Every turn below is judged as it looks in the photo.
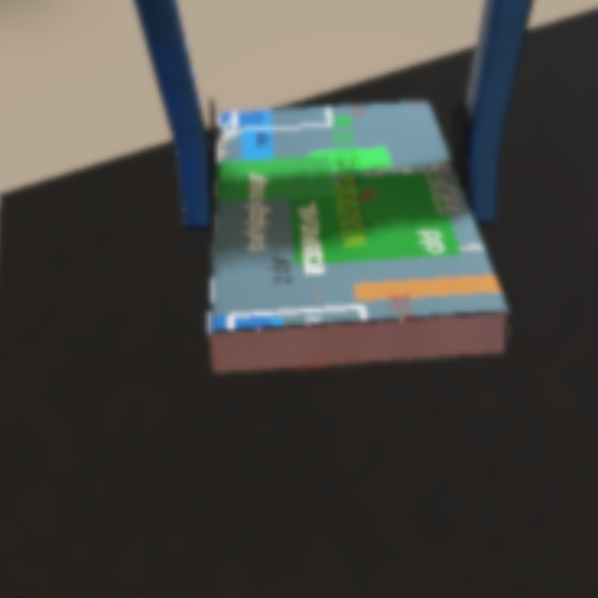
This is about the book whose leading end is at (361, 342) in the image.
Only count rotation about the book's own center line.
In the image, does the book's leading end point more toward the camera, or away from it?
Toward
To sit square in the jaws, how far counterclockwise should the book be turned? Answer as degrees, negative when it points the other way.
-2.9
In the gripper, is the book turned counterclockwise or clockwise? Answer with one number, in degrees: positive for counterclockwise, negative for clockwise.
2.9
